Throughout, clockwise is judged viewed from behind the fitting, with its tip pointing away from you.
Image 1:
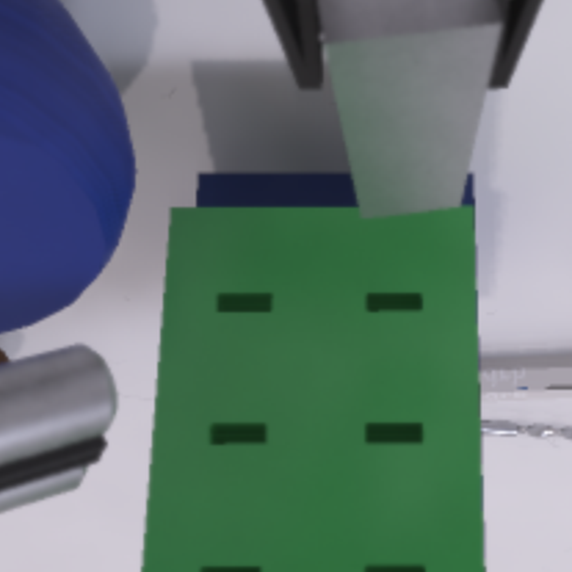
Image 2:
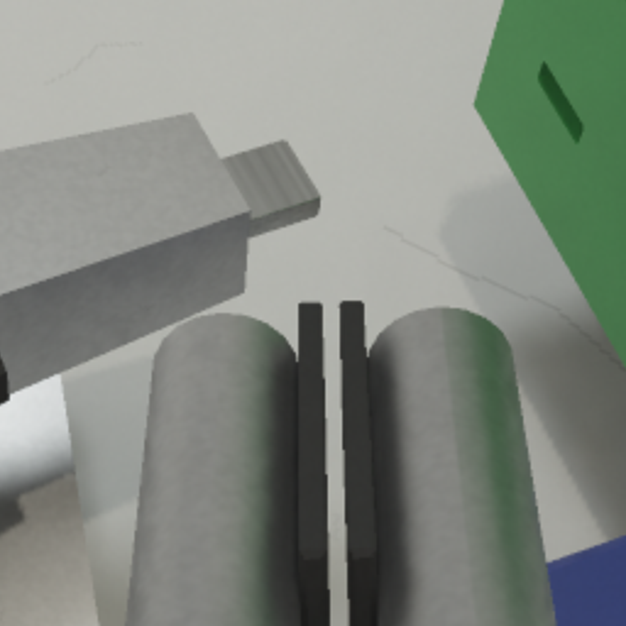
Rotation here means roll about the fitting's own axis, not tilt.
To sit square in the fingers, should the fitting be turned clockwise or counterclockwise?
clockwise
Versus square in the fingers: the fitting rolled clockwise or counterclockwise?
counterclockwise
